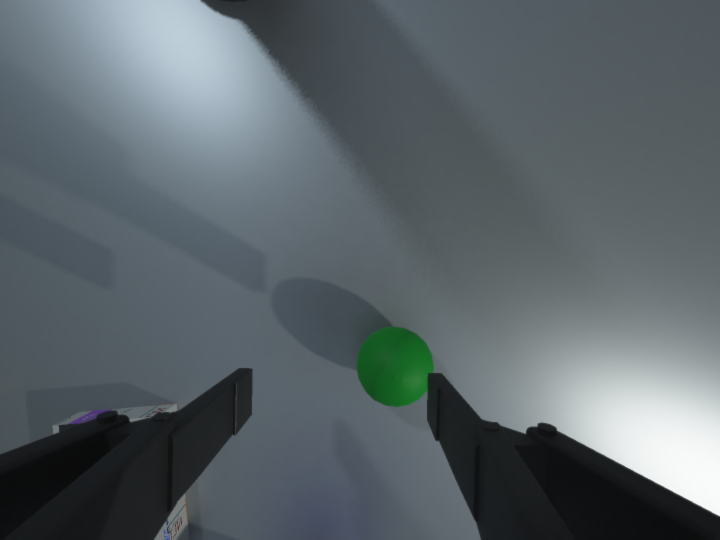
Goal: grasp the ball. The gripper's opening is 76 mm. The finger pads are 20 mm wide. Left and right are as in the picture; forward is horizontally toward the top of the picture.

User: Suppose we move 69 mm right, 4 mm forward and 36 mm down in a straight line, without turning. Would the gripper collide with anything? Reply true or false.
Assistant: true
